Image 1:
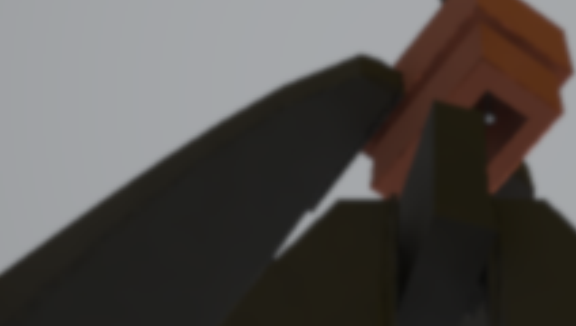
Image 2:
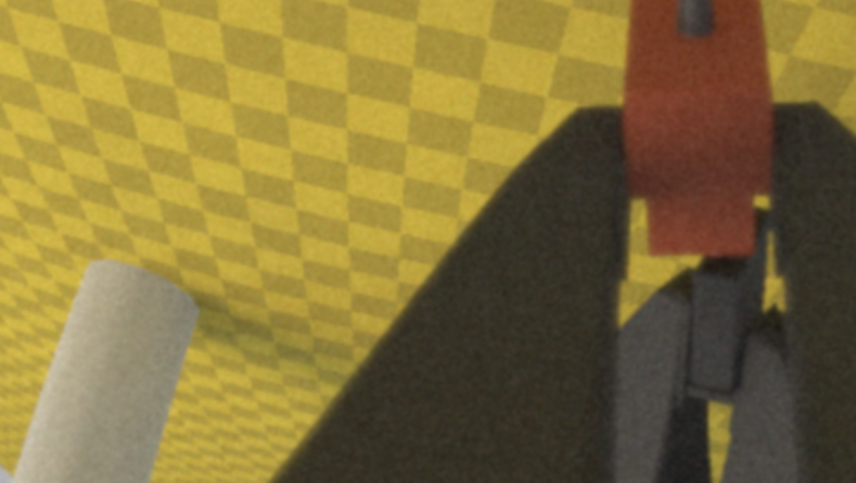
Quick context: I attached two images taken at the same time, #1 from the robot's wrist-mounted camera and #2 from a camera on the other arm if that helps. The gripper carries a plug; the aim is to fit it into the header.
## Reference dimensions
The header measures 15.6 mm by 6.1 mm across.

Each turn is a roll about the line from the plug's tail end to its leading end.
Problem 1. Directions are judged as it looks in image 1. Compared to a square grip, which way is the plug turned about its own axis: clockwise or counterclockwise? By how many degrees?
clockwise, 17°

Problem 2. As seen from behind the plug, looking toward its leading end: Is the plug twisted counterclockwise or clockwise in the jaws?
clockwise

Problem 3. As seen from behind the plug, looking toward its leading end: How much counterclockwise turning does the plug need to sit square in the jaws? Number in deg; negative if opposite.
17
